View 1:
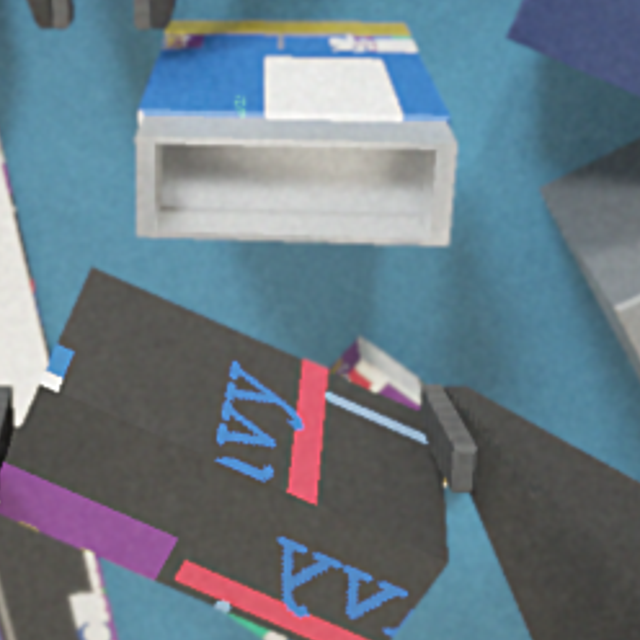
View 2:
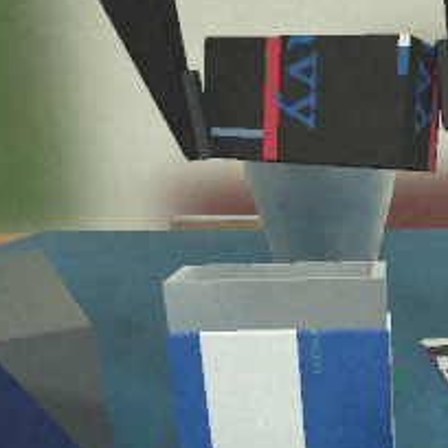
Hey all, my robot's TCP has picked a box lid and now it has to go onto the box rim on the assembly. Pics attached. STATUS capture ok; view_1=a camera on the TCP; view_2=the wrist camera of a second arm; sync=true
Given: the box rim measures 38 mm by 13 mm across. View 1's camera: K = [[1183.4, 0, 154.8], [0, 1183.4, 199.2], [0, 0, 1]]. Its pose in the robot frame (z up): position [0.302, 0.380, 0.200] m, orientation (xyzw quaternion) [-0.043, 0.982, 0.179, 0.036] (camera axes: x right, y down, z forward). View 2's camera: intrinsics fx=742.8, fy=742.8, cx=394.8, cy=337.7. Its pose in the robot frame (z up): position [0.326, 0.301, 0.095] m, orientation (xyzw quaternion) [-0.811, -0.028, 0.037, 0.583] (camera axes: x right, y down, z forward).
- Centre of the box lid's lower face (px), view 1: [236, 397]
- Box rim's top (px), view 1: [292, 191]
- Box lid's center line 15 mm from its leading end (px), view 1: [219, 484]
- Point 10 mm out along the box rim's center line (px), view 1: [294, 221]
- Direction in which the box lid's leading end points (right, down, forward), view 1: [0.18, -0.45, 0.88]
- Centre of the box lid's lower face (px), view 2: [319, 164]
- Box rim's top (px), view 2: [279, 271]
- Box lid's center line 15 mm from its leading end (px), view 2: [322, 84]
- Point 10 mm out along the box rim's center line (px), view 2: [274, 215]
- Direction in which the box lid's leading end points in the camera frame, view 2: [-0.07, 0.98, 0.21]
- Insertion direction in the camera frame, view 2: [0.03, 0.95, 0.32]
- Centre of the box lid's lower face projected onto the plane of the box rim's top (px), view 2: [324, 248]
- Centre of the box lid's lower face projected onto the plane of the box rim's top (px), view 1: [238, 331]
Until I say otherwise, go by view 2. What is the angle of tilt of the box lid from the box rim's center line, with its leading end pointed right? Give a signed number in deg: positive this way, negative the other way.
-6
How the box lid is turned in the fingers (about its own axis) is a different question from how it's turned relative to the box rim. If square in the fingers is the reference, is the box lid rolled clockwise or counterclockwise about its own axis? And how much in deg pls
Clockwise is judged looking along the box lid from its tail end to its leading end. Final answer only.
22° clockwise
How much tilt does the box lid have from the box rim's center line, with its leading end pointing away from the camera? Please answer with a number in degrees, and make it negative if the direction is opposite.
-6
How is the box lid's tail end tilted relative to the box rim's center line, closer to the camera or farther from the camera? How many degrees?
6° farther
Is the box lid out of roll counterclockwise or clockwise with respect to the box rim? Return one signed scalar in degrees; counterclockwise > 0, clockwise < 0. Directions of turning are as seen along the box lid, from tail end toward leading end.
-23
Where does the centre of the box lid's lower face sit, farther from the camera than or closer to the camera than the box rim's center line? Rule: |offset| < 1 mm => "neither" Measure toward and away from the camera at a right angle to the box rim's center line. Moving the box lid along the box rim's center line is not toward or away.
Farther
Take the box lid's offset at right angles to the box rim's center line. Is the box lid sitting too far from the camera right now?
Yes
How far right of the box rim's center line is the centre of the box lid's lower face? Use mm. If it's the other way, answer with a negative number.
+9
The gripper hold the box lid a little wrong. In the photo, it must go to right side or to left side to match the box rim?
Left side
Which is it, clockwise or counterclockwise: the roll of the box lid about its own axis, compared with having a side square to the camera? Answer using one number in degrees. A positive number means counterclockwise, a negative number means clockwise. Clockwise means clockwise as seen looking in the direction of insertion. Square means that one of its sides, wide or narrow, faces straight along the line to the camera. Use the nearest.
-29
